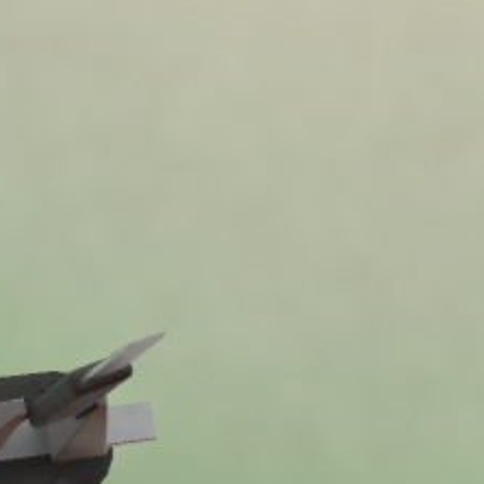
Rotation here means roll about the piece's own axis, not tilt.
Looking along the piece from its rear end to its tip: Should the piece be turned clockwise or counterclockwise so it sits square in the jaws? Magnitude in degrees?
counterclockwise, 13°
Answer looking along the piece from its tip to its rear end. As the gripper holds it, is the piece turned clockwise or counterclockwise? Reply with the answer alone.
counterclockwise
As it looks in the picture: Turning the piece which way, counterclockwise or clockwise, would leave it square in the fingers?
clockwise
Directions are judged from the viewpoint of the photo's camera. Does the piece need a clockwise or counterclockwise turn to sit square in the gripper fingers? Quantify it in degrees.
clockwise, 13°
